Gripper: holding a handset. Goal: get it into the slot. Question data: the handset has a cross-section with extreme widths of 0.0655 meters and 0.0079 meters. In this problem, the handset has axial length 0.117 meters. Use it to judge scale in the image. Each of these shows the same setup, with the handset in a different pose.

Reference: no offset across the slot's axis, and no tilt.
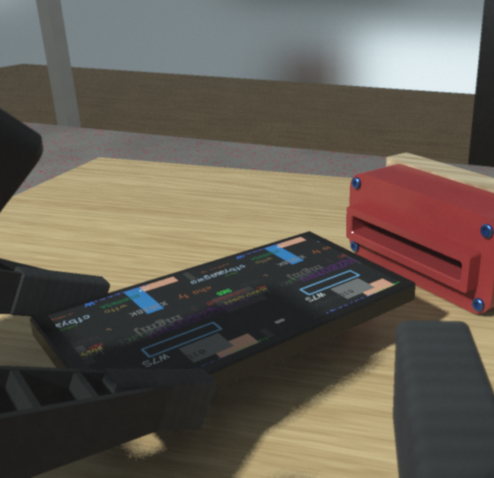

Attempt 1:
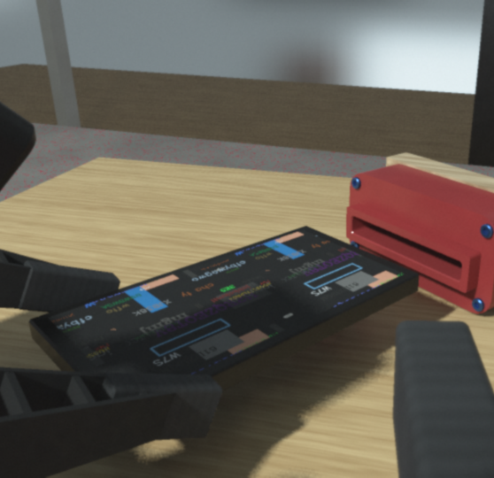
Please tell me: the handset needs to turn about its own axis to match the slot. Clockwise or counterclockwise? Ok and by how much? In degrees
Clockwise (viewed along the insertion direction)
0 degrees

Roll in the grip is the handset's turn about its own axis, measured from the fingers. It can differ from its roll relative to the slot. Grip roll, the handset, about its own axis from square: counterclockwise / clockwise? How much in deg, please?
0 degrees

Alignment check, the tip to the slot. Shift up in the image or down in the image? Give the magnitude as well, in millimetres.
Down, 2.7 mm

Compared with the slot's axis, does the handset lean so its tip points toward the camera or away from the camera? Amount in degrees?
Away, 3 degrees
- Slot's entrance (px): (401, 246)

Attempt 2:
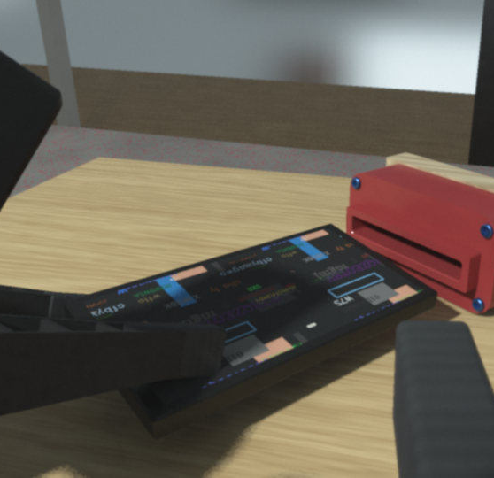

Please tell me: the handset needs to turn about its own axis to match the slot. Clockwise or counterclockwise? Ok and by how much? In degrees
Counterclockwise, 8 degrees

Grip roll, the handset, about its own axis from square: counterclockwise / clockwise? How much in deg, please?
Clockwise, 20 degrees

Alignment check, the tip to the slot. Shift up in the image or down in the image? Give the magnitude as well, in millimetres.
Up, 3.1 mm

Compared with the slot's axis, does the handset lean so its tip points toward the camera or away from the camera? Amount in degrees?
Away, 1 degree
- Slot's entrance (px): (401, 246)

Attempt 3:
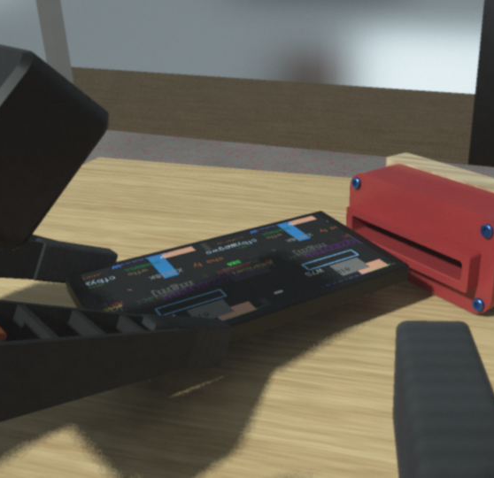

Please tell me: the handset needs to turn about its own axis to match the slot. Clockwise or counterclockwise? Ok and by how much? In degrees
Counterclockwise, 3 degrees

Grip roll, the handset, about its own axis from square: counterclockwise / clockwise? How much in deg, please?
Clockwise, 3 degrees

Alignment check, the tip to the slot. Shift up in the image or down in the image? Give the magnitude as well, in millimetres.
Down, 7.6 mm

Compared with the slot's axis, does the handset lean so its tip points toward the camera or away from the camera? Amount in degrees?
Toward, 5 degrees
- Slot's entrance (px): (401, 246)

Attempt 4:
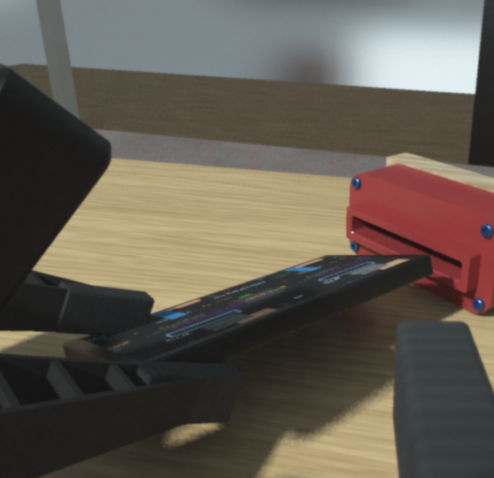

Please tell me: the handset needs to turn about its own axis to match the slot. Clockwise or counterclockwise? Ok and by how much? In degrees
Clockwise, 20 degrees

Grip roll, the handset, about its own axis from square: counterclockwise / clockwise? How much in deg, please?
Counterclockwise, 20 degrees

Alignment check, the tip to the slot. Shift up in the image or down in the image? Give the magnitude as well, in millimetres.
Up, 3.0 mm

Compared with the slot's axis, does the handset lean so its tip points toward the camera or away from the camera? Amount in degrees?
0 degrees
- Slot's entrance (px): (401, 246)

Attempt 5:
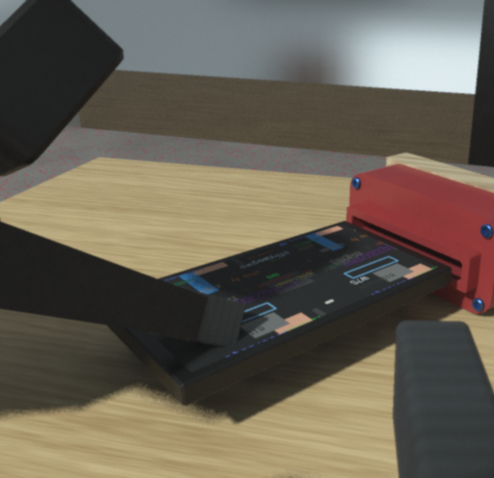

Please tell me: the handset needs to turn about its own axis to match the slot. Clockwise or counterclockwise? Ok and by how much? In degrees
0 degrees

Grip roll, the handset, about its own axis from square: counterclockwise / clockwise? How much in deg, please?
Clockwise, 19 degrees

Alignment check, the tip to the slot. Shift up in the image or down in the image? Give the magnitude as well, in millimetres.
Up, 0.2 mm

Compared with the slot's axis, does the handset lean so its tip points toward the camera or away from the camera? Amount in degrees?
0 degrees
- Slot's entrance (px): (401, 246)

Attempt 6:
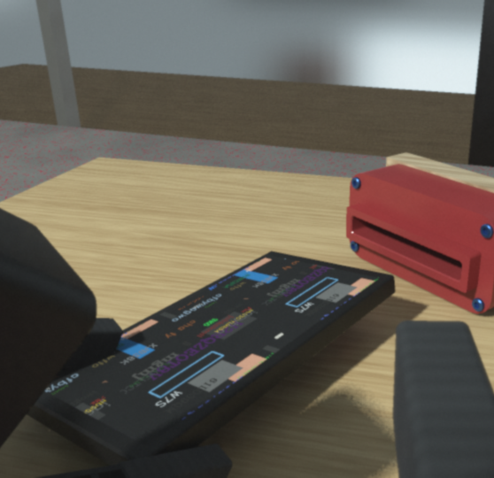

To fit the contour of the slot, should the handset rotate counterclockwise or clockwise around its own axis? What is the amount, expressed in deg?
Clockwise, 7 degrees

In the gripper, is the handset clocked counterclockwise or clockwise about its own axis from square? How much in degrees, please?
Counterclockwise, 16 degrees

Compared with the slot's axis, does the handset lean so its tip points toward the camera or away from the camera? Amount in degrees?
Away, 10 degrees
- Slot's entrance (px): (401, 246)

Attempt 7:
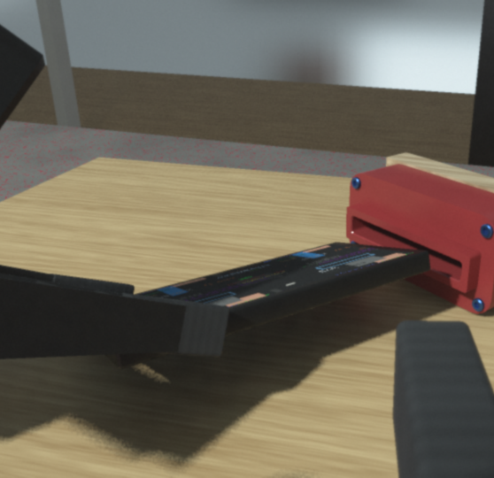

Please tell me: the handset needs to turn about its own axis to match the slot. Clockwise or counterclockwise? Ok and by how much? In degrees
Clockwise, 17 degrees

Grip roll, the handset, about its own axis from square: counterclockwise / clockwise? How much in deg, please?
0 degrees

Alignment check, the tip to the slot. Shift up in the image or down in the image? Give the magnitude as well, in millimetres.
0.0 mm

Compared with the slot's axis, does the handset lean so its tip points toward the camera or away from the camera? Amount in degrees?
Toward, 5 degrees
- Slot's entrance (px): (401, 246)
